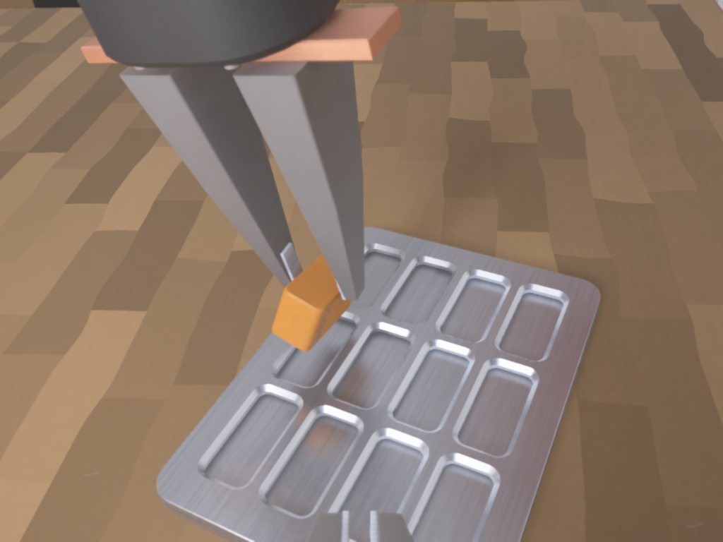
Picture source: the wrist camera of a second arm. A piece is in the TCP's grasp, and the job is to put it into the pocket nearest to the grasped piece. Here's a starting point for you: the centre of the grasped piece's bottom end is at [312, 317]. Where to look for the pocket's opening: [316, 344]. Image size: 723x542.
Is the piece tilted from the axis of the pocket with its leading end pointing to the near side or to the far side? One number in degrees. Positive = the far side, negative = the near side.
-0.4
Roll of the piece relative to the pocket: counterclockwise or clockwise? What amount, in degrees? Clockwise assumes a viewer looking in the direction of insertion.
0.0°
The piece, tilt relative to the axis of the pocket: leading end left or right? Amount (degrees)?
Left, 21.1°
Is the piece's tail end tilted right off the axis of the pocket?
Yes
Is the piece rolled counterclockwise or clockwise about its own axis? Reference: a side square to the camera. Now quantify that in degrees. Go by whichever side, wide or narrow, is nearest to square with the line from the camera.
Clockwise, 16.4°
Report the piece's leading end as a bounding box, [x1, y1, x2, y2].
[270, 286, 349, 353]
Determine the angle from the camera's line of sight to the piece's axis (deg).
50.2°
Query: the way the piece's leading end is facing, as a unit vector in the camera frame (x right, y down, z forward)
[-0.30, 0.76, 0.57]
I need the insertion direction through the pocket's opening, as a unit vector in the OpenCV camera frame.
[0.06, 0.76, 0.65]
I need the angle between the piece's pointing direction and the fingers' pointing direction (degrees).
31.6°
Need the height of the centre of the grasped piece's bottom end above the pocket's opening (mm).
17 mm
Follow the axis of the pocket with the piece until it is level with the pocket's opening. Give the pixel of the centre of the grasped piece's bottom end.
[316, 345]
